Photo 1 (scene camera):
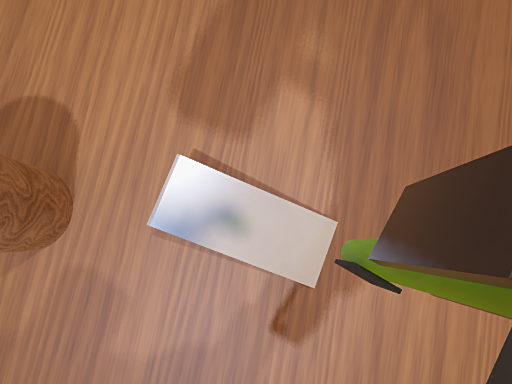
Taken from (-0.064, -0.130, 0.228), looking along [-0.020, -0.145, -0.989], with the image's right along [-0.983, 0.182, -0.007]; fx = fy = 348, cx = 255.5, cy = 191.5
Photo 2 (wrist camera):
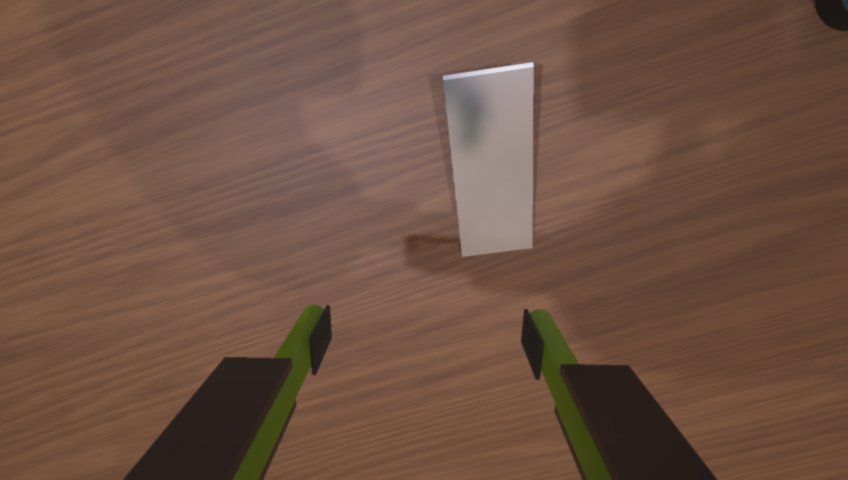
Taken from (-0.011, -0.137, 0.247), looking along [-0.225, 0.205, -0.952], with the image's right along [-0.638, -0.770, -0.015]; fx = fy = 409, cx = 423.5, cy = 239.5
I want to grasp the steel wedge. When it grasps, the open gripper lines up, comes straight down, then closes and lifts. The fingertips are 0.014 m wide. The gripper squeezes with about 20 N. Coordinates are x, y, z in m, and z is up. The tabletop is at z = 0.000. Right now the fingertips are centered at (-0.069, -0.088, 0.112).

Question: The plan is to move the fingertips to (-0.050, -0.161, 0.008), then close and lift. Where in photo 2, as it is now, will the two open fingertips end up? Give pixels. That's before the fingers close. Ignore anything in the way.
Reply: (443, 135) and (568, 137)

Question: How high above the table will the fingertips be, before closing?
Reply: 0.008 m

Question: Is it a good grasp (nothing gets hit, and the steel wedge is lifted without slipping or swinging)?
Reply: Yes.
